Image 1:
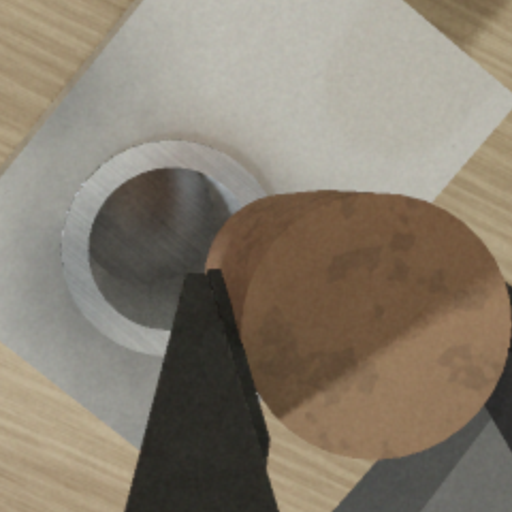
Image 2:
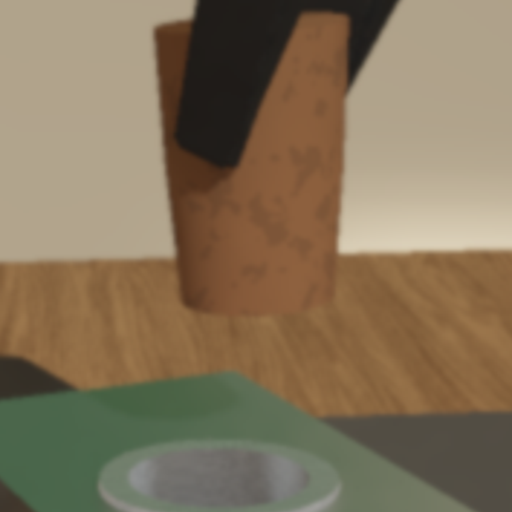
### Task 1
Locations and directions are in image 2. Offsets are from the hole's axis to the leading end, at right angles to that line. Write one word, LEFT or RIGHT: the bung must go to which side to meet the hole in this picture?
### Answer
LEFT
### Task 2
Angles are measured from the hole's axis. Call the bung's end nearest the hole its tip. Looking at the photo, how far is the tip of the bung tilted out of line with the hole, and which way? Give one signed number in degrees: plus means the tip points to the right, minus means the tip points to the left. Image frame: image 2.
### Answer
2°
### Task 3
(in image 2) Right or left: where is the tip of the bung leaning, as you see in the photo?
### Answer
right
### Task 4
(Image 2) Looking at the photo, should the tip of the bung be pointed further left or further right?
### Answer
It should be pointed further left.
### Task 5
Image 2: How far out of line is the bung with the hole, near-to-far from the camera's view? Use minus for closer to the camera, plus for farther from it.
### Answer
+13.2 mm
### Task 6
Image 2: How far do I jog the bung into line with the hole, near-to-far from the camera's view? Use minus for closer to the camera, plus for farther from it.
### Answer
-13.2 mm
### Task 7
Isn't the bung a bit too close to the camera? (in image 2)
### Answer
No
